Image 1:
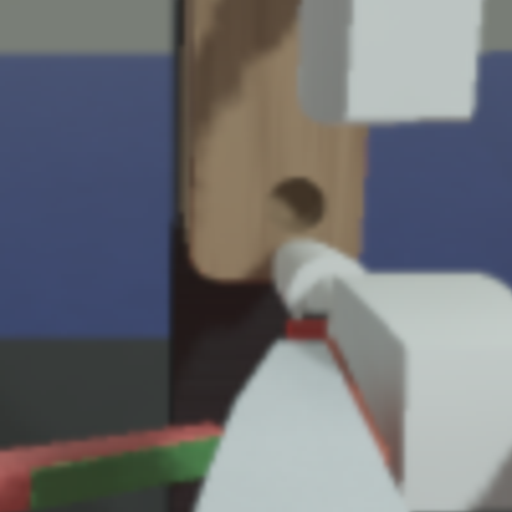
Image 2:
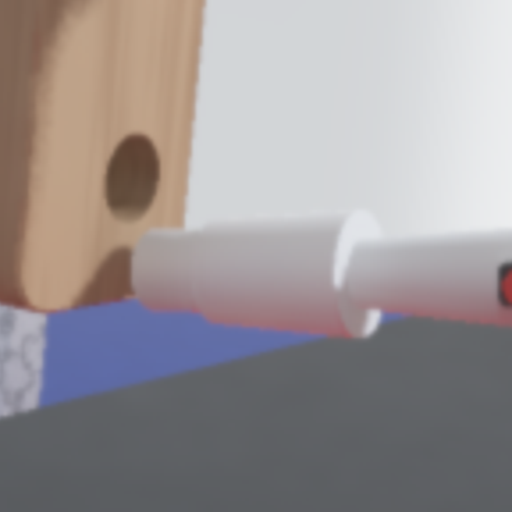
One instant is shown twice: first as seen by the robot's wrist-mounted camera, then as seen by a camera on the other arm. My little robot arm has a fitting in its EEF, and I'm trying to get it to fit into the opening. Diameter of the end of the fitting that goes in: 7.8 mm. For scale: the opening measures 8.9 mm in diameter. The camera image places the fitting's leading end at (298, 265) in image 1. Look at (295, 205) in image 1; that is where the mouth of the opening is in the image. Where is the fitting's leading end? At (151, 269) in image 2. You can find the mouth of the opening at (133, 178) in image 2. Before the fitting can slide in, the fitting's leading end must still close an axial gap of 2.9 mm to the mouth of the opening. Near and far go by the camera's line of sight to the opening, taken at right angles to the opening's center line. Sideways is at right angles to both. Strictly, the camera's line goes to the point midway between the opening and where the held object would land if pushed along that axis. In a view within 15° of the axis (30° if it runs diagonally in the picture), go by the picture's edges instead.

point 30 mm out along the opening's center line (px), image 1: (326, 274)
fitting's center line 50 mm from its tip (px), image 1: (386, 351)
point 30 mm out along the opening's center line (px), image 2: (416, 225)
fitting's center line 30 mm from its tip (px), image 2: (449, 275)
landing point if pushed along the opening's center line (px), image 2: (127, 264)
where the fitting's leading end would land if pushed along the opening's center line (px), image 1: (295, 258)
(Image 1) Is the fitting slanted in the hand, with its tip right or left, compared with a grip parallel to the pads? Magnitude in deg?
left, 4°
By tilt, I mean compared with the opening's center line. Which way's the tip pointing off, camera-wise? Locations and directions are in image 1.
Away from the camera.
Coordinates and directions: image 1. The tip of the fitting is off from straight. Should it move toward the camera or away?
toward
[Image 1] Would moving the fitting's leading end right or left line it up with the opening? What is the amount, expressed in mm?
right, 3.0 mm
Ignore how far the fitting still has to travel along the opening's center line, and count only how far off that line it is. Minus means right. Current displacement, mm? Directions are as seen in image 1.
3.0 mm
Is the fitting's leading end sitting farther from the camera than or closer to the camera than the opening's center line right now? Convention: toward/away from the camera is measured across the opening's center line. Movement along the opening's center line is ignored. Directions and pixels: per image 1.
farther
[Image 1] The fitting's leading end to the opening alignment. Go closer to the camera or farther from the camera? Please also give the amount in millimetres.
closer, 7.9 mm
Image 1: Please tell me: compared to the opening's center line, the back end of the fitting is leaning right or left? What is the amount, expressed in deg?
right, 7°
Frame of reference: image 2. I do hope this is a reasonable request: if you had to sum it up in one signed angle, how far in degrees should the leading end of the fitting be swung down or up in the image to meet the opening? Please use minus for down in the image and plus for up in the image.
+9°
